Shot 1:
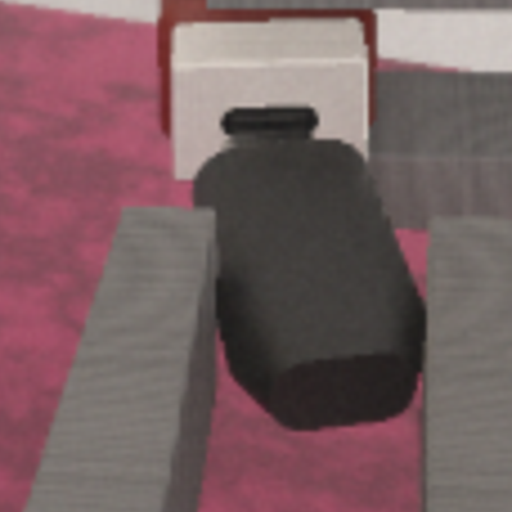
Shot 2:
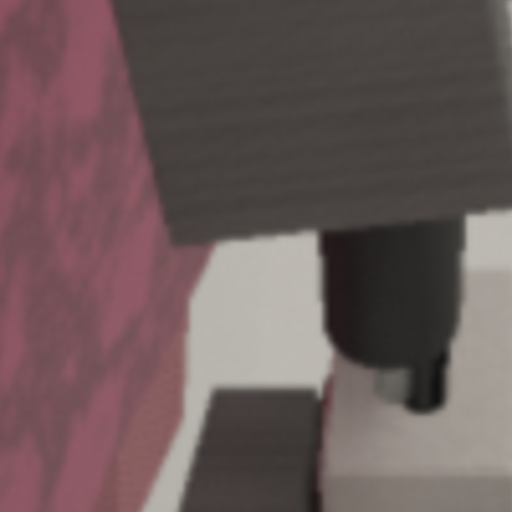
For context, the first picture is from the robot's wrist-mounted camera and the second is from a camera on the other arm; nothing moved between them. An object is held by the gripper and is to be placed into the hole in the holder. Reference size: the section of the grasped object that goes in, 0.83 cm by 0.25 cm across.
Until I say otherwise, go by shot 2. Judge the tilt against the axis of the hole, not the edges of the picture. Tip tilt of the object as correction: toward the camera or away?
As correction, the tip should be tilted 8° toward the camera.
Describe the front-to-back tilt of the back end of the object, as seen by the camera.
Leaning toward the camera
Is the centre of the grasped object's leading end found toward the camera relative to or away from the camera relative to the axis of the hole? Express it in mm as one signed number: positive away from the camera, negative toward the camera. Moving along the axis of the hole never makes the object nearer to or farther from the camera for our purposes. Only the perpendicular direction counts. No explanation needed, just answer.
0.3
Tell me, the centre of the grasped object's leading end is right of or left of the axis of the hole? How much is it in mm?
Left, 1.6 mm
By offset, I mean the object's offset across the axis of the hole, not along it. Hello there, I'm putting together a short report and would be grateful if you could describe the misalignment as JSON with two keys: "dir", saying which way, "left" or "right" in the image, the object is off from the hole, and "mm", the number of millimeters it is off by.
{"dir": "left", "mm": 1.6}
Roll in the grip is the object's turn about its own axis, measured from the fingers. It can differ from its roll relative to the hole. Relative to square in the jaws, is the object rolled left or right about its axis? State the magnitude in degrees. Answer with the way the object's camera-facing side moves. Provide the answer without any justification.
0°
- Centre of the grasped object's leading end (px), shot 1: (267, 142)
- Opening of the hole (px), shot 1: (270, 121)
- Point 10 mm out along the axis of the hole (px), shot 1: (272, 181)
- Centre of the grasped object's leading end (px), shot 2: (397, 350)
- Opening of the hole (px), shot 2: (425, 361)
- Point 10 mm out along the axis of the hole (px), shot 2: (422, 231)
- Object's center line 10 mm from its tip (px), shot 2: (395, 236)
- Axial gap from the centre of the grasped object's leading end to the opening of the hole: 0.7 mm
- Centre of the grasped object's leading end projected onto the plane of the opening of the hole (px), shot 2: (398, 358)
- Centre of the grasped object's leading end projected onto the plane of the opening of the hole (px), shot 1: (267, 138)
